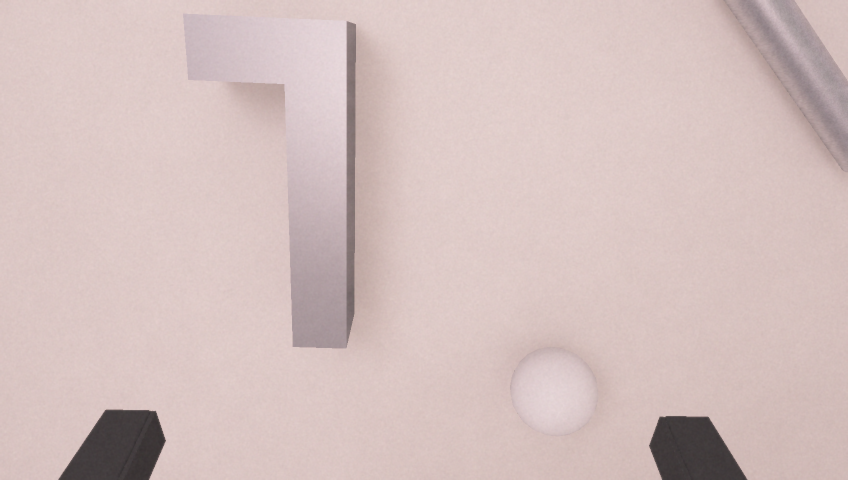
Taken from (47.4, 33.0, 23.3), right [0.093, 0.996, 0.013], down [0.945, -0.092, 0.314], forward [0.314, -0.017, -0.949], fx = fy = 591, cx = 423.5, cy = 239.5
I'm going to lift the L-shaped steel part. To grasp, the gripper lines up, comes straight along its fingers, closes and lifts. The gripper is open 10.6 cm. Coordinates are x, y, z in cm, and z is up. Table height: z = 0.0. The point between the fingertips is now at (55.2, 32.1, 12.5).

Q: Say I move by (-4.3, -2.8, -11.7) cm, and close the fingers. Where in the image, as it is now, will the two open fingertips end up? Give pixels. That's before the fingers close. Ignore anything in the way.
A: (189, 146) and (468, 152)

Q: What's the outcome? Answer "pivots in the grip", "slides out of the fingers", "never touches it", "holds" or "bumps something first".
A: holds

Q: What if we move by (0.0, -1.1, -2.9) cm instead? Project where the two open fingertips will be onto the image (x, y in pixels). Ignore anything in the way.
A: (163, 361) and (568, 366)

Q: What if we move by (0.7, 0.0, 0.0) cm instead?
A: (169, 452) and (652, 457)

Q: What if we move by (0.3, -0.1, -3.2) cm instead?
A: (210, 363) and (605, 368)

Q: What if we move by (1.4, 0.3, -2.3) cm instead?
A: (222, 416) and (629, 421)

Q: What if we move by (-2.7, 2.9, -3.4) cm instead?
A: (304, 244) and (720, 251)

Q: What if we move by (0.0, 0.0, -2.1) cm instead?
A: (196, 373) and (622, 379)
